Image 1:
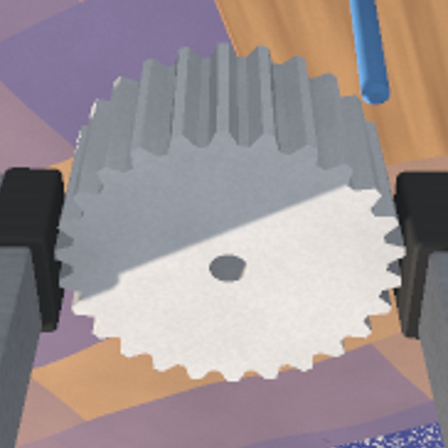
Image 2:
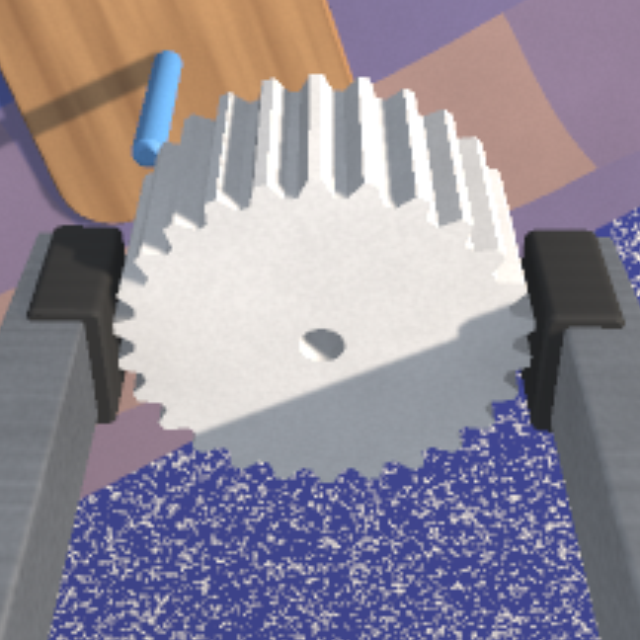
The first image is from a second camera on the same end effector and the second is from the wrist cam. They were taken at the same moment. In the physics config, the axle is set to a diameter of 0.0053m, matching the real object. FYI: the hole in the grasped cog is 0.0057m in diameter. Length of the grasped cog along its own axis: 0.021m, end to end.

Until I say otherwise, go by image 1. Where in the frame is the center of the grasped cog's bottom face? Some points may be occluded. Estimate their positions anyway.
(228, 170)
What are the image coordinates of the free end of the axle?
(376, 98)
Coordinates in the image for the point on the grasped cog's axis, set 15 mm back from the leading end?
(228, 236)
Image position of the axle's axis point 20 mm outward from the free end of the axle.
(388, 183)
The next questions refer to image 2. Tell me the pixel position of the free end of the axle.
(147, 156)
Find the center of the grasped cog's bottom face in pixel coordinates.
(321, 227)
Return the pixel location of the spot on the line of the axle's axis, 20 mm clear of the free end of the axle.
(130, 232)
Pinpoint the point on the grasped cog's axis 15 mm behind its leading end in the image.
(321, 307)
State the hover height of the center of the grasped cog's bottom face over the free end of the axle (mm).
18.9
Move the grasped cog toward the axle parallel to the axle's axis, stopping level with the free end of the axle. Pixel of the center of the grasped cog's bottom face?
(317, 156)
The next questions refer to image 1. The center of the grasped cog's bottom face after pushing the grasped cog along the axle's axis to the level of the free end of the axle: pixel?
(231, 92)
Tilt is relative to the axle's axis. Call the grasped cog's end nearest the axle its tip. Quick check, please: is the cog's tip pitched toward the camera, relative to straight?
No
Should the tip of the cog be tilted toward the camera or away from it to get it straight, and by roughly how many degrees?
Toward the camera, 7°
